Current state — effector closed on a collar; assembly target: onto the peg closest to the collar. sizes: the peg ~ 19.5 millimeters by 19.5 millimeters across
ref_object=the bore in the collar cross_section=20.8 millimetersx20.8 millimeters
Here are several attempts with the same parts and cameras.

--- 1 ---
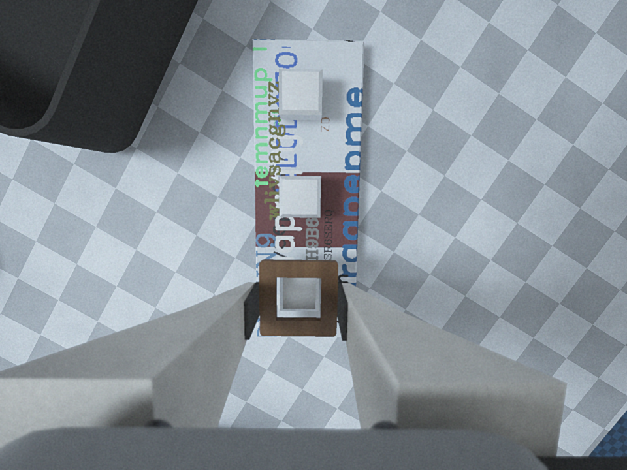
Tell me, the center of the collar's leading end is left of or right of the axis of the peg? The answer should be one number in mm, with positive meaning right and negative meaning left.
0.0

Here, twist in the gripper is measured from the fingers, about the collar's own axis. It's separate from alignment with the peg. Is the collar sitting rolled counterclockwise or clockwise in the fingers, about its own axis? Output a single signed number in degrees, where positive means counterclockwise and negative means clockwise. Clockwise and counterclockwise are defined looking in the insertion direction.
0

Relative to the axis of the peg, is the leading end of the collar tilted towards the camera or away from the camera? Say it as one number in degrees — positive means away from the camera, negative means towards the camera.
0

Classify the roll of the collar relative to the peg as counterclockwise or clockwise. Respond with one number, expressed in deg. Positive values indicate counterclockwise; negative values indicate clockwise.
0
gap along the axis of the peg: 4.4 mm

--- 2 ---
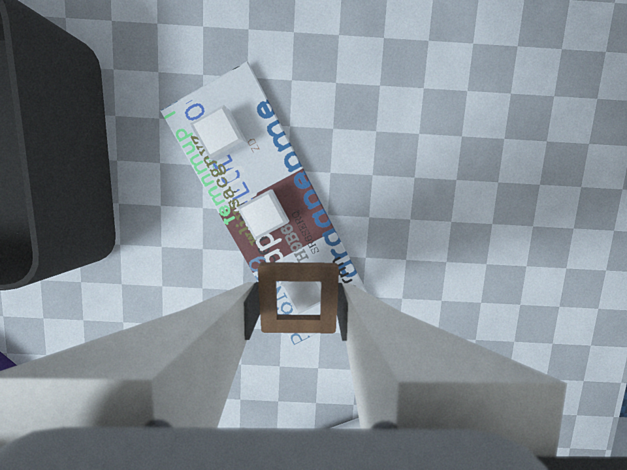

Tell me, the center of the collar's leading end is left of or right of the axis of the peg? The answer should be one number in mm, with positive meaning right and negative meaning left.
-2.7

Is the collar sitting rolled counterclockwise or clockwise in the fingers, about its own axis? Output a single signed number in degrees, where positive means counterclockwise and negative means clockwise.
0

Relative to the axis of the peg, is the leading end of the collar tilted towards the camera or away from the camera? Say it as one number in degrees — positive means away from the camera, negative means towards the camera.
-13

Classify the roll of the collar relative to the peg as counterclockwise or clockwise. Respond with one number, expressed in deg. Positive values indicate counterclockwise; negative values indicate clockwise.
-28
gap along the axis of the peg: 17.8 mm

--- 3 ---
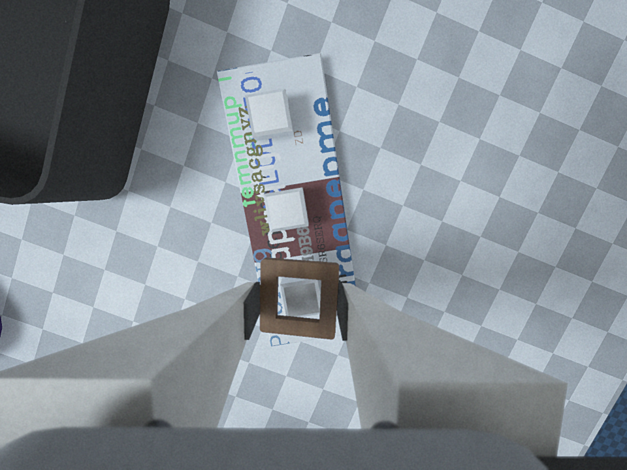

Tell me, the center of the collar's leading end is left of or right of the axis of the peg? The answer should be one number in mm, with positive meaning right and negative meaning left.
-1.2

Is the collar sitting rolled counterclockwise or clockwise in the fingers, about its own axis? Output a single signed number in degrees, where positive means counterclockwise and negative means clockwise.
-2

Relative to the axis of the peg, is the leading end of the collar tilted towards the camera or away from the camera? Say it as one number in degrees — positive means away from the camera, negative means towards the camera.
-2

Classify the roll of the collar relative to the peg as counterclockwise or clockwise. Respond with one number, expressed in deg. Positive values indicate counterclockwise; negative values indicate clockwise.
-12
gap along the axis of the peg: 11.6 mm

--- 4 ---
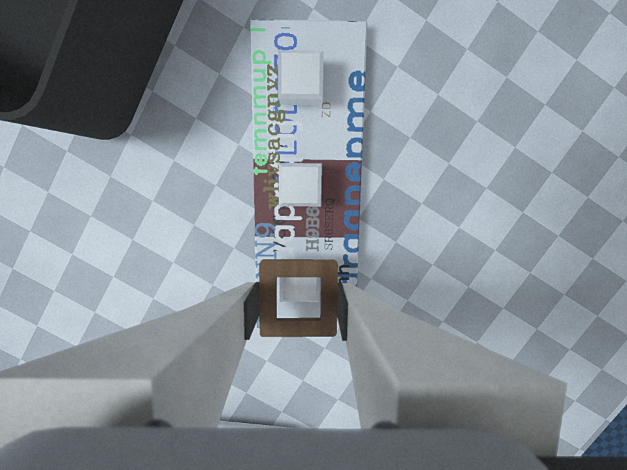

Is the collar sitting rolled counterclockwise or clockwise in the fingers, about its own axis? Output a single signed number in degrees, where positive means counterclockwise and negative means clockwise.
0

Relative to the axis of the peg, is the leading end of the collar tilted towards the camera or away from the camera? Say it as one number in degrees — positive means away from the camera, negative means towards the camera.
+5

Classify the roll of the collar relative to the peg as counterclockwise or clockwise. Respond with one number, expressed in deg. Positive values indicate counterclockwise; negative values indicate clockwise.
0
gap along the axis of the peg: 2.1 mm

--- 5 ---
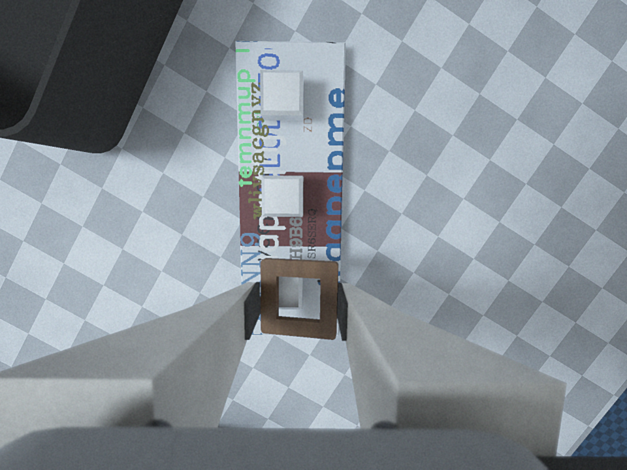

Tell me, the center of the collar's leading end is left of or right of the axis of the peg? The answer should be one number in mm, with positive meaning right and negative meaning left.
+8.9

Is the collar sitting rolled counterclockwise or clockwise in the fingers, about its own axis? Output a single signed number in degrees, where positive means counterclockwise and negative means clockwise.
0

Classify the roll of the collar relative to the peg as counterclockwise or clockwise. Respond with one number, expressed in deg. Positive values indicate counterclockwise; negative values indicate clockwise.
0
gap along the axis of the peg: 6.2 mm

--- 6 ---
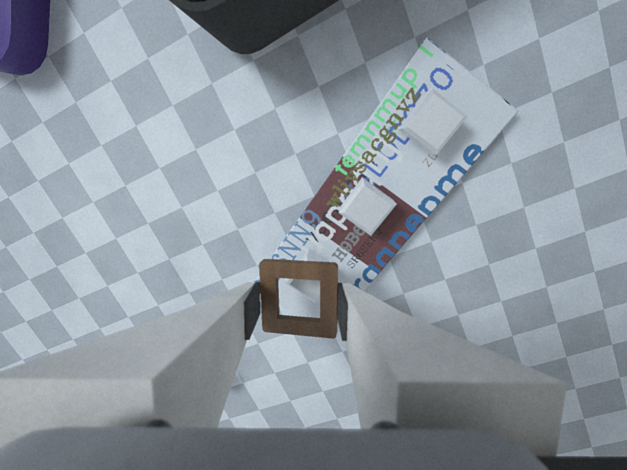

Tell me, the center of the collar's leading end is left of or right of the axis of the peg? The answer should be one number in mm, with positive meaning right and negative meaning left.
-3.5

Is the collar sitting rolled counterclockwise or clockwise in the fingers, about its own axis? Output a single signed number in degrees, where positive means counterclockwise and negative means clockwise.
+1

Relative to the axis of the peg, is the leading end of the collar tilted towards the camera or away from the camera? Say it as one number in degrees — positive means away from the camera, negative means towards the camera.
+2

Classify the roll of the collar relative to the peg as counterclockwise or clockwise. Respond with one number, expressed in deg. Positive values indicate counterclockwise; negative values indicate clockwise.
+36
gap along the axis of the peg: 13.7 mm

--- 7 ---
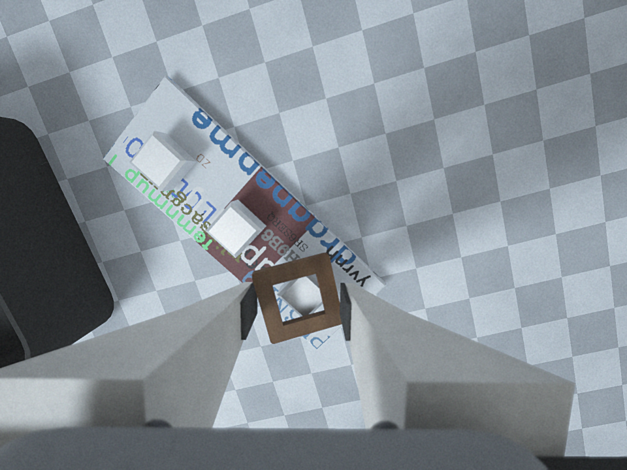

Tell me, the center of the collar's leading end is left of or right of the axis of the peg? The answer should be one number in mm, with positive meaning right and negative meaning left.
-2.6

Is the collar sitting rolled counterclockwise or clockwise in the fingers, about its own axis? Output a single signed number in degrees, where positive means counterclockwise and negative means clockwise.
+13

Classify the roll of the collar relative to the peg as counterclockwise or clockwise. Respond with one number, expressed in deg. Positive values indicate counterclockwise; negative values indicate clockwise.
-34
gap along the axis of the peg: 4.5 mm

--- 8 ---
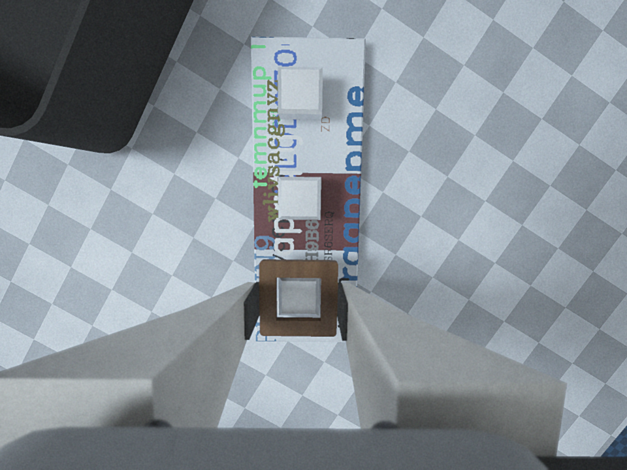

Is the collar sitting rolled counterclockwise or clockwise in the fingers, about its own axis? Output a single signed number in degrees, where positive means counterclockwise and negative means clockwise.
0

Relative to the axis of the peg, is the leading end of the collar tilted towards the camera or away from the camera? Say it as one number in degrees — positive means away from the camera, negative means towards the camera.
0

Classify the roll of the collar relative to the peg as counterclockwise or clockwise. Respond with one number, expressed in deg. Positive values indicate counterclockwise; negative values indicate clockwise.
0
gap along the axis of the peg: 0.2 mm
